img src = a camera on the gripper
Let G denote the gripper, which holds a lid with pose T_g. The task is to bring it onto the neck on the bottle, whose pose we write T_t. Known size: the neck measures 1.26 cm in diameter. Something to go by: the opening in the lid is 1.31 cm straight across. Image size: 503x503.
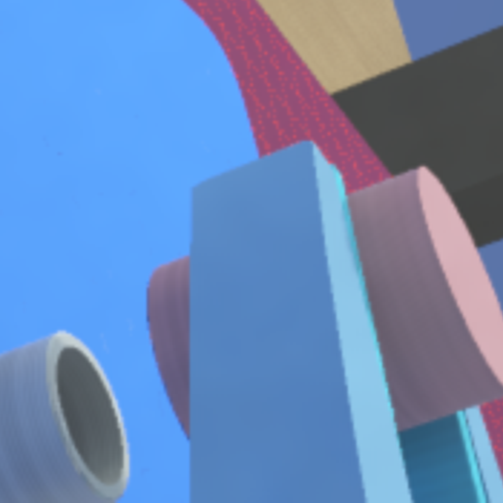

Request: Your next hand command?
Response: It's lined up and straight, so slide it straight on.
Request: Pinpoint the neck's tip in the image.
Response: (90, 414)
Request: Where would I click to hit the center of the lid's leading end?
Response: (195, 373)
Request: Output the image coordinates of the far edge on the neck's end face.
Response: (118, 404)
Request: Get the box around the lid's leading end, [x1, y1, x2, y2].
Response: [144, 267, 245, 485]
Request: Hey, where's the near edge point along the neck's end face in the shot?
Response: (59, 425)
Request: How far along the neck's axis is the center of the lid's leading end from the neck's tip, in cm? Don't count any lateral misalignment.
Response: 0.88 cm
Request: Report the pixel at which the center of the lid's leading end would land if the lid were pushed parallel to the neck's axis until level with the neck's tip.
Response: (89, 411)
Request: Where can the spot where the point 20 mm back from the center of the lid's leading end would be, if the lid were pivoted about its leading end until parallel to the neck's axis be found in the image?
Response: (455, 282)
